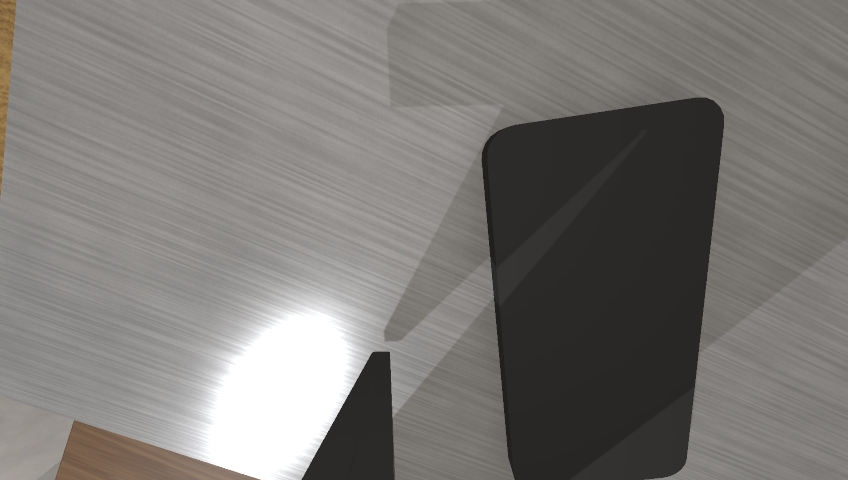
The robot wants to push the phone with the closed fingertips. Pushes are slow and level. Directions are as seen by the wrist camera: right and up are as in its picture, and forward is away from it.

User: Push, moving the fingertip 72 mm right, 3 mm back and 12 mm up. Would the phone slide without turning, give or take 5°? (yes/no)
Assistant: yes

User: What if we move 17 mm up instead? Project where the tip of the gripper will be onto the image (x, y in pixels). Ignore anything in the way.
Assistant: (381, 314)

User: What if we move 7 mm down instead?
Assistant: (381, 371)

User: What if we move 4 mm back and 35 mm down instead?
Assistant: (380, 446)

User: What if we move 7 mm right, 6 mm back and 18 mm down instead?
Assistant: (396, 407)
